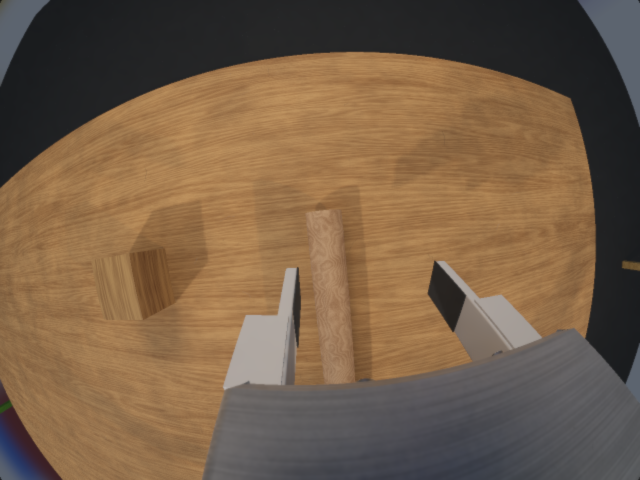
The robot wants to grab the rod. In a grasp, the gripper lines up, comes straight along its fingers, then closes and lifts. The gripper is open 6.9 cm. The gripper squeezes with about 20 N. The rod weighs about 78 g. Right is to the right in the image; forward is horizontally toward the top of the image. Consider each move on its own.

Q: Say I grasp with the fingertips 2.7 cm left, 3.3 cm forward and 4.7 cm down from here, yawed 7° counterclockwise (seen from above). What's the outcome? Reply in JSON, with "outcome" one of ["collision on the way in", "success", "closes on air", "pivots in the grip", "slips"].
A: {"outcome": "closes on air"}

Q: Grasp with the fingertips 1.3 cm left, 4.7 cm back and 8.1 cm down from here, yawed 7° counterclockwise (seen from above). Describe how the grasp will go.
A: It's held firmly, and lifts cleanly.

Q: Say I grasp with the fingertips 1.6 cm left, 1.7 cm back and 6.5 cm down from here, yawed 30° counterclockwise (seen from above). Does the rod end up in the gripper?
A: No

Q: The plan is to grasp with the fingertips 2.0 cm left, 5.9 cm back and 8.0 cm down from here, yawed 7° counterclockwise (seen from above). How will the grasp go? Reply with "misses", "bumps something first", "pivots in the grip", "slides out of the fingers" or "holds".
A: holds

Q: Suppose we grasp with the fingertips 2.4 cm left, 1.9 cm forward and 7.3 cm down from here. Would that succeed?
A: Yes

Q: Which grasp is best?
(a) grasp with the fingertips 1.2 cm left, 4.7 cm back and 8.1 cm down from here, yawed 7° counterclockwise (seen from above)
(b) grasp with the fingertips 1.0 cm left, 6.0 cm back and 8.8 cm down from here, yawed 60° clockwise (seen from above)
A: (a)
